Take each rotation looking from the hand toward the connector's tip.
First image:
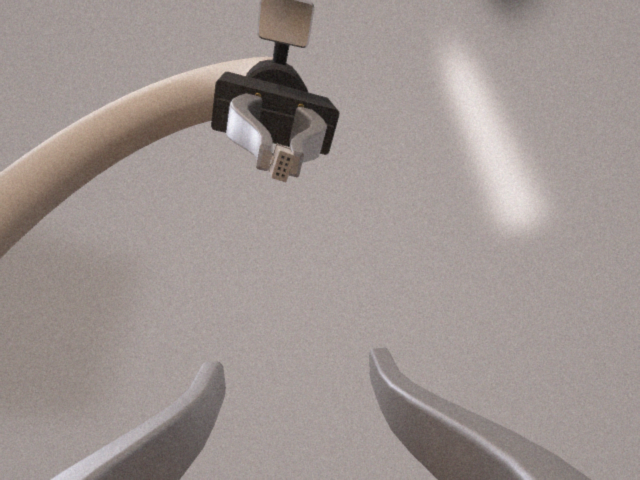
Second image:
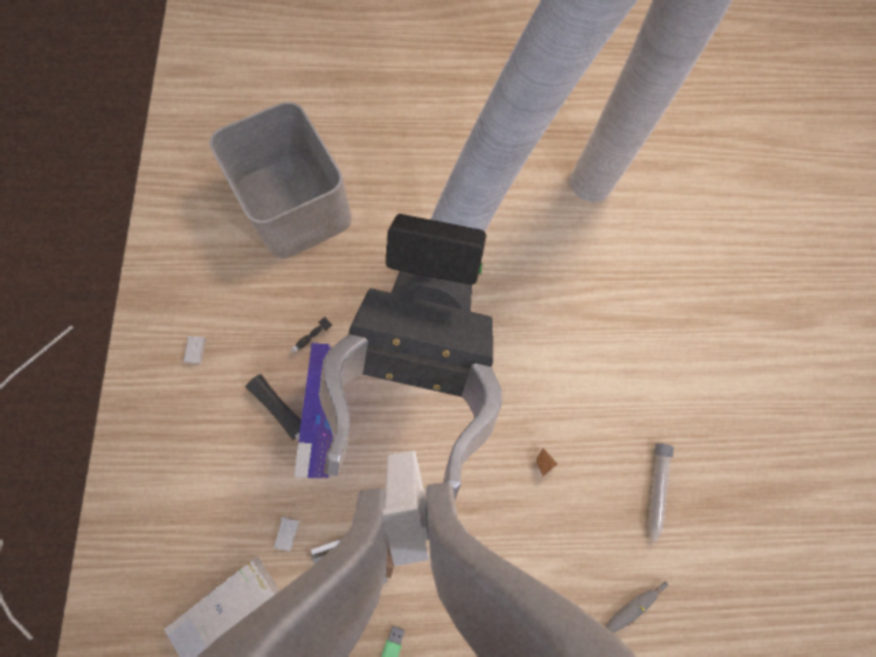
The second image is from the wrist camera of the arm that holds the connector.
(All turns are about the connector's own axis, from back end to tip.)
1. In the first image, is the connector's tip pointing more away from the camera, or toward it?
Toward
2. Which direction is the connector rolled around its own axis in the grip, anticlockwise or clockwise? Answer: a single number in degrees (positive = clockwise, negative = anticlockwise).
-6.5
